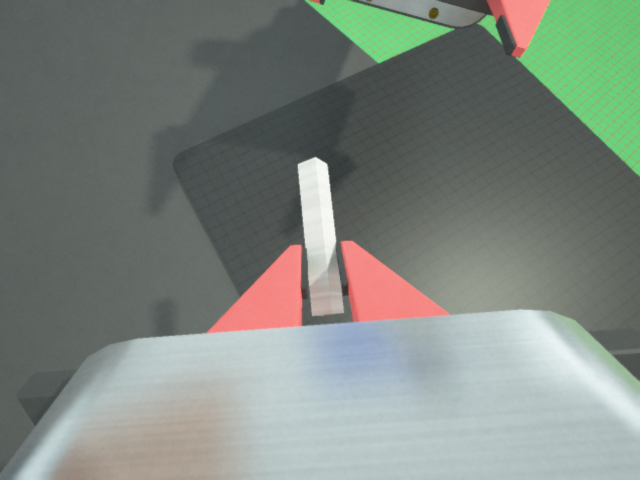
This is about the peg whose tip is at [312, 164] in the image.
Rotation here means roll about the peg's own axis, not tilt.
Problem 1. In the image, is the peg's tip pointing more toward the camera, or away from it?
away
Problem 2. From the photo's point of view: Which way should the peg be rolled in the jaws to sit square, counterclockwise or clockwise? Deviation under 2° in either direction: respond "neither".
clockwise
